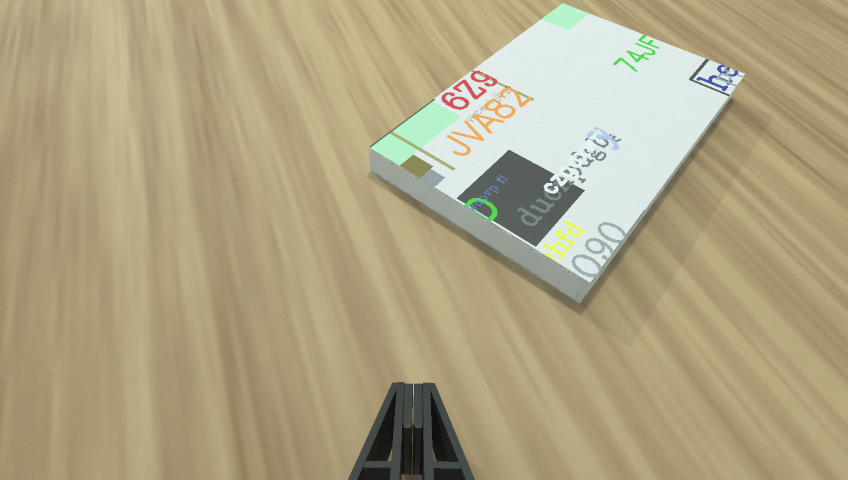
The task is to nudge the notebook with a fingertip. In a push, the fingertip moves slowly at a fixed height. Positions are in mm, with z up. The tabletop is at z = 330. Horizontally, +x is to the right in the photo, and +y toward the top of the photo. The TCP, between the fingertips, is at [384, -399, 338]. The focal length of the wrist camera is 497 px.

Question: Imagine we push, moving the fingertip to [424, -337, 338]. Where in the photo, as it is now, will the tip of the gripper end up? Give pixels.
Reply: [536, 216]

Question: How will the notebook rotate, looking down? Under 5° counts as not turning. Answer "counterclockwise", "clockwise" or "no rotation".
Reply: no rotation

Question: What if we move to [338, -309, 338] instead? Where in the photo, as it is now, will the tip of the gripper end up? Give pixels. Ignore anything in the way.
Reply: [285, 153]

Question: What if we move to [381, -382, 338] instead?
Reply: [400, 342]

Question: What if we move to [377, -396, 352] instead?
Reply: [379, 372]
